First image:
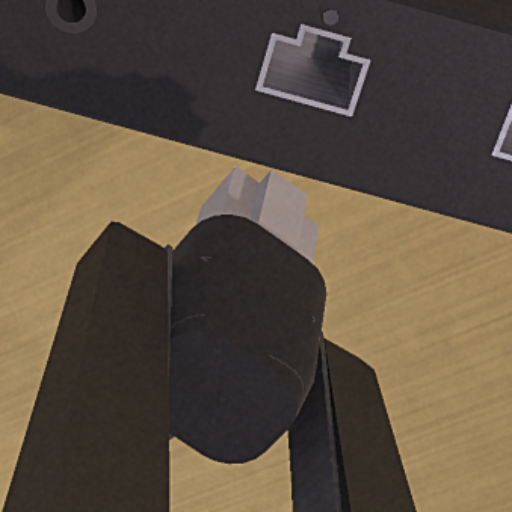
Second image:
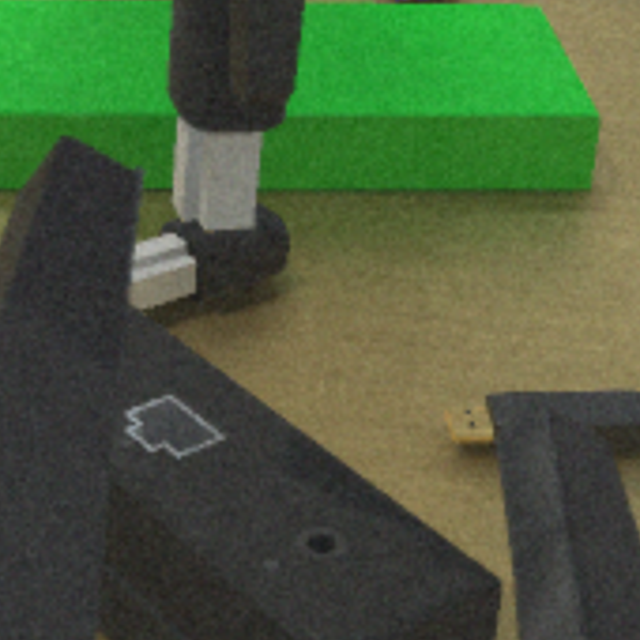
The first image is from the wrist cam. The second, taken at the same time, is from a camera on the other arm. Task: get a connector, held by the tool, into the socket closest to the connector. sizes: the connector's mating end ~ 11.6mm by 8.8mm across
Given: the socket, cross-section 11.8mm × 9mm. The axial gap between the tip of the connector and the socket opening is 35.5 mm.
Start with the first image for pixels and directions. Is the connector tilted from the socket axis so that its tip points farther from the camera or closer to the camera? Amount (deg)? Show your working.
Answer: If it were straight, the connector would be seen about 28° from end-on
It's seen about 29° from end-on
Its rear end leans 29 - 28 = 1° farther from the camera, so its tip points closer to the camera
So: 1 deg closer

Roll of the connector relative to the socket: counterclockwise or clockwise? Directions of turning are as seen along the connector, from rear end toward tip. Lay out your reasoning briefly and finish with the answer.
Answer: Across its tip, its midline runs from (218, 185) to (301, 244)
Matched to the socket, that would run from (210, 200) to (310, 229)
So it's rolled about 21° clockwise
So: Clockwise

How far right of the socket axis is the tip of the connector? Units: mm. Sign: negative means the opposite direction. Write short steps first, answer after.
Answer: Tip at (260, 215), socket at (312, 75)
Gap along the axis ≈ 35.5 mm
Pushed straight in, it lands at (278, 92)
Its miss has a component of 31.3 px left
Scale that way ≈ 7.57 px/mm
Offset = 31.3 / 7.57 = 4.1 mm
So: -4.1

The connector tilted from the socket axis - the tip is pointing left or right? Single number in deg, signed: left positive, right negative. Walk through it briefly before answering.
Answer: Tip at (260, 215)
30 mm back along its center line: (223, 365)
If it were straight, that would be at (238, 361)
The difference has a component of 13.8 px left
At about 10.66 px/mm, that's 13.8 / 10.66 = 1.3 mm
Its rear end leans asin(1.3 / 30) = 2° that way, so its tip points right
So: -2

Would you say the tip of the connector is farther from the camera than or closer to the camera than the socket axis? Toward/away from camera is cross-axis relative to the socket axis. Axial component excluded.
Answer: Farther

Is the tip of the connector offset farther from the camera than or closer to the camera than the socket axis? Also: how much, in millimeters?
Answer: 3.0 mm farther
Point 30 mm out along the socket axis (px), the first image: (302, 173)
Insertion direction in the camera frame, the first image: [0.10, -0.49, 0.87]
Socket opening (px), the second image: (174, 425)
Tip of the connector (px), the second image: (216, 208)
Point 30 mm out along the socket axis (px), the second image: (177, 241)
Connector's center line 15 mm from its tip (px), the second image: (225, 107)
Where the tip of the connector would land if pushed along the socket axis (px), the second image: (209, 428)

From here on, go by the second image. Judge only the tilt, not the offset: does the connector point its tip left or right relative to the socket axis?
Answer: Left

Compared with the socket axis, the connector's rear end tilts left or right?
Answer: Right
